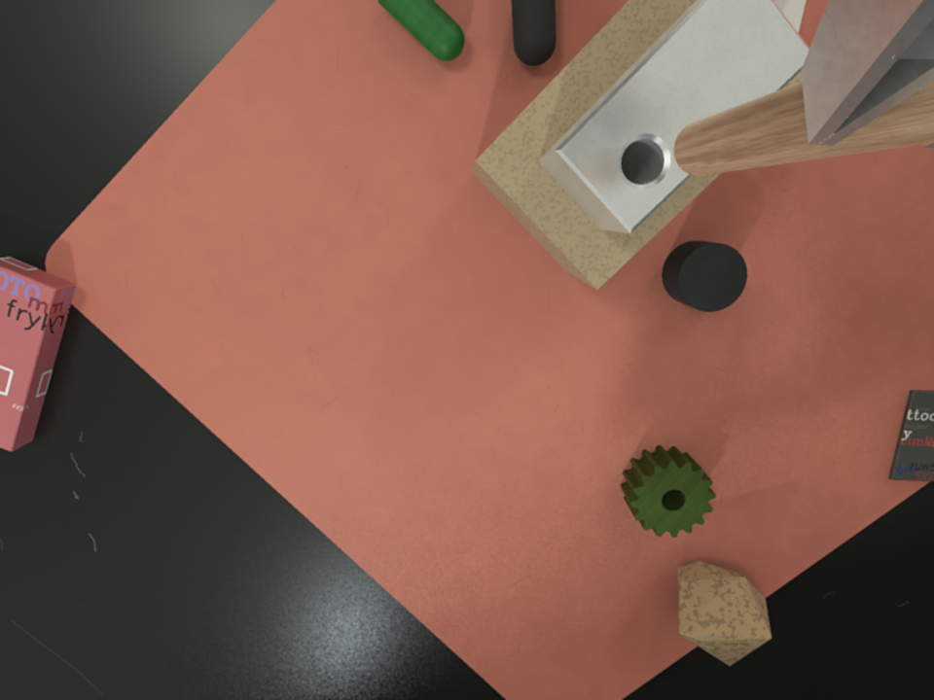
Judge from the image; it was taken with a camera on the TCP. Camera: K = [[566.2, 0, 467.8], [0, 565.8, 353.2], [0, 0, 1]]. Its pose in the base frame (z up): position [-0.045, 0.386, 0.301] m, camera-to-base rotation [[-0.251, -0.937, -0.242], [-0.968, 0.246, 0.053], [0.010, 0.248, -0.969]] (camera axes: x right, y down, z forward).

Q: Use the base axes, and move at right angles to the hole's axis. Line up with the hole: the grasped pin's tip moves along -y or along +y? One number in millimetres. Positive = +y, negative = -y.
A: 0
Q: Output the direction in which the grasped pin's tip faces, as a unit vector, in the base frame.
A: [0.00, 0.00, -1.00]
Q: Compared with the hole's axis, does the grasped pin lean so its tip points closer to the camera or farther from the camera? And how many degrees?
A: 0°
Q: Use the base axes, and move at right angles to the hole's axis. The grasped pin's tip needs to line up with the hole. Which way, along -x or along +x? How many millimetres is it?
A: 0 mm
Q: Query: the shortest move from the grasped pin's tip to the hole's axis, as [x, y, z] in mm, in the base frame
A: [0.2, -0.1, 0.0]
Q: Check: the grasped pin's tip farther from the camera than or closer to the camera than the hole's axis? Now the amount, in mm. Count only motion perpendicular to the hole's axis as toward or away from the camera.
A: 0 mm
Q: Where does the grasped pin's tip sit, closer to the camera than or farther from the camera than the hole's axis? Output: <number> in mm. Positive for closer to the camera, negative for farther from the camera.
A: 0
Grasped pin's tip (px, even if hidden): (698, 148)
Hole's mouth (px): (644, 161)
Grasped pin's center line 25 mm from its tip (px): (750, 135)
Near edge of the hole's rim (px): (622, 167)
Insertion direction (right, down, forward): [-0.01, -0.25, 0.97]
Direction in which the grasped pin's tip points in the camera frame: [-0.01, -0.25, 0.97]
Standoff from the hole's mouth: 42 mm
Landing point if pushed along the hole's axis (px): (643, 162)
